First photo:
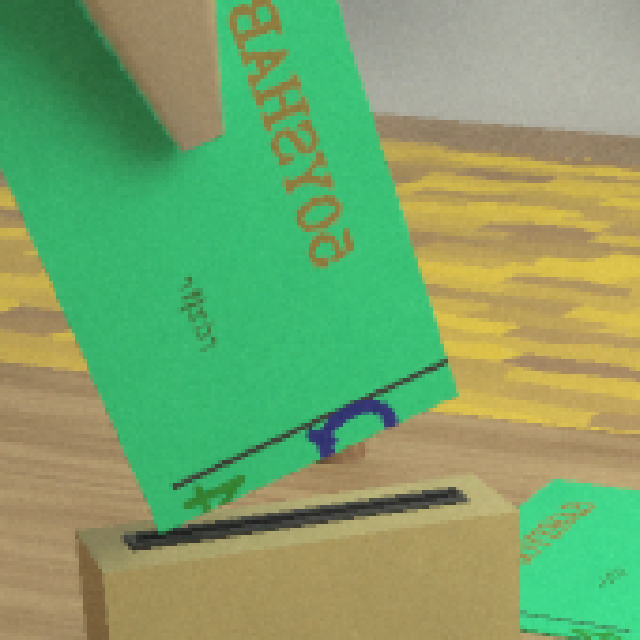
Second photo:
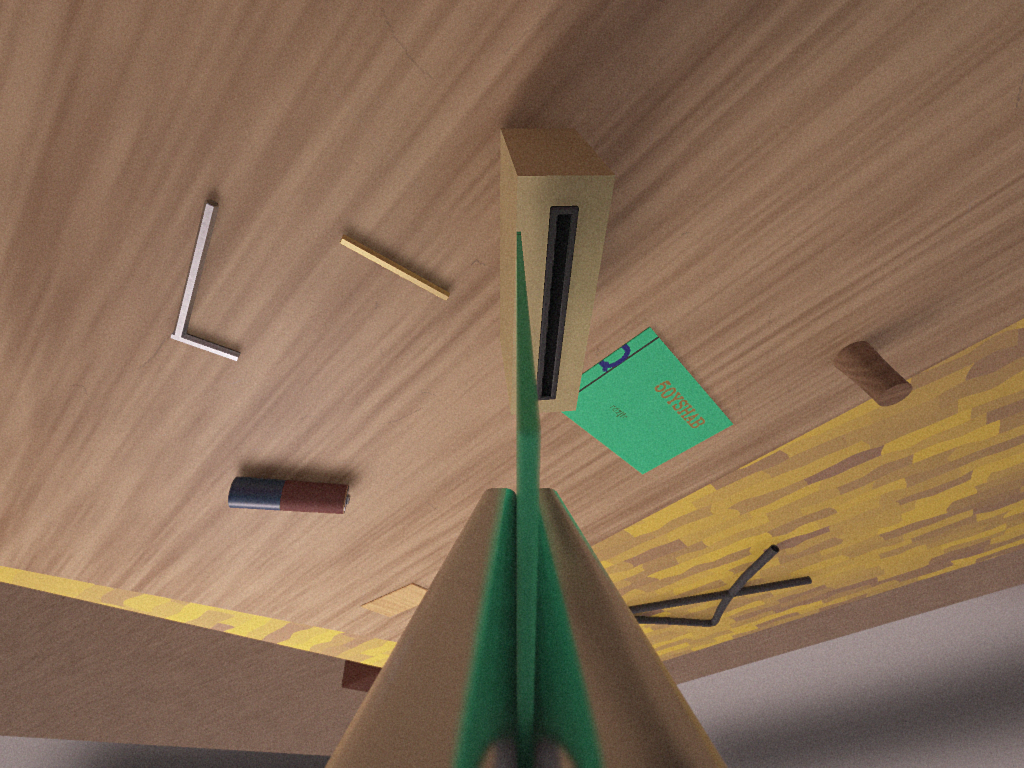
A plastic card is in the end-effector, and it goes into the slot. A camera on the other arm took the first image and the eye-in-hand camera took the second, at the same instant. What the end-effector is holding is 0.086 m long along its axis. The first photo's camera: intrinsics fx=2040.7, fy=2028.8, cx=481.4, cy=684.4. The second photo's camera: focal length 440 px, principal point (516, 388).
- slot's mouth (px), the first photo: (299, 514)
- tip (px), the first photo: (311, 463)
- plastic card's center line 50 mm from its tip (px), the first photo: (208, 185)
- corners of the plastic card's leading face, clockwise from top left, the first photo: (167, 528), (449, 397), (451, 399), (168, 531)
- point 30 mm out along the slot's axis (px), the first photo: (290, 342)
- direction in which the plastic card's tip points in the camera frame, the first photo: [0.25, 0.76, 0.60]
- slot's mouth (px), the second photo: (554, 320)
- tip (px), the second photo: (518, 349)
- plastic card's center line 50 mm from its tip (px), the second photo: (519, 470)
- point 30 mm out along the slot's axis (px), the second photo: (578, 398)
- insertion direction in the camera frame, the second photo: [-0.11, -0.67, 0.73]
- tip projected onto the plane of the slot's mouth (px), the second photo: (512, 319)
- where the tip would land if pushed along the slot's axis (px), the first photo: (314, 536)

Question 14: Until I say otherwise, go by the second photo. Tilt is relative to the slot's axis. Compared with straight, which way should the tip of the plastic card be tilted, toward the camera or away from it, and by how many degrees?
Toward the camera, 19°

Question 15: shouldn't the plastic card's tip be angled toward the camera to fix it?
yes

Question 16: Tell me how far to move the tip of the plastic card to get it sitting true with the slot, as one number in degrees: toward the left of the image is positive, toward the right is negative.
2°

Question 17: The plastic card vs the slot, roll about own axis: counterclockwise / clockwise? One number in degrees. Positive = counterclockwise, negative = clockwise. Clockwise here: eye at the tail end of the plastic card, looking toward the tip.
1

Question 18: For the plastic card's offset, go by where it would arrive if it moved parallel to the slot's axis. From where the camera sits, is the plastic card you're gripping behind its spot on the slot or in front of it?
In front

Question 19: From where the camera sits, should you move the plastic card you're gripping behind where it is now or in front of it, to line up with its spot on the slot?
Behind

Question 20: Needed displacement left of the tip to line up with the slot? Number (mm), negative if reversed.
-10.5
